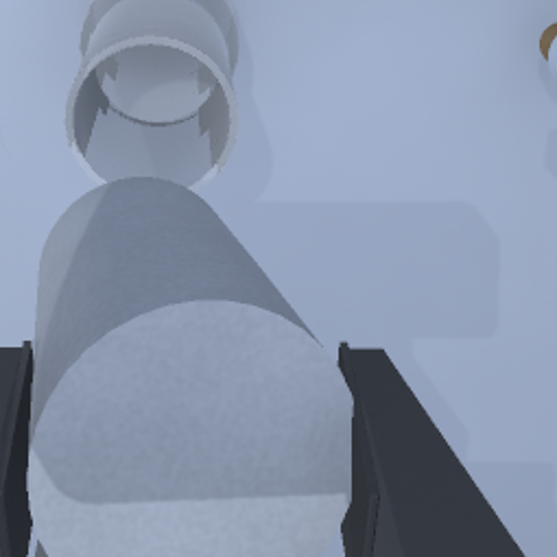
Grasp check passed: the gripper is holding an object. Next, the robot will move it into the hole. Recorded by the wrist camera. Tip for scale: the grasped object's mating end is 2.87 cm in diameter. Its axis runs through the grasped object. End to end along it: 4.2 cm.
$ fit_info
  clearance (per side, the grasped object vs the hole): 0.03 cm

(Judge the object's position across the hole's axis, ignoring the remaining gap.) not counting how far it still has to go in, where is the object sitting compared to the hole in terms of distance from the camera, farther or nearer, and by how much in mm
farther, 5.5 mm
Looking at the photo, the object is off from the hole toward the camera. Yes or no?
No
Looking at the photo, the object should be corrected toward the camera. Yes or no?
Yes
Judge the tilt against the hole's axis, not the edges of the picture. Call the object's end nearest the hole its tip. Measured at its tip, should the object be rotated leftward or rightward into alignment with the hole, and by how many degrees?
Rightward, 10°
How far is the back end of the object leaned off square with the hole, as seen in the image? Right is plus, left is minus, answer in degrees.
10°
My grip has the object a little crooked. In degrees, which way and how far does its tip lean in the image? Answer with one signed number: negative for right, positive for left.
10°
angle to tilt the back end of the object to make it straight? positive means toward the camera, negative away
-6°
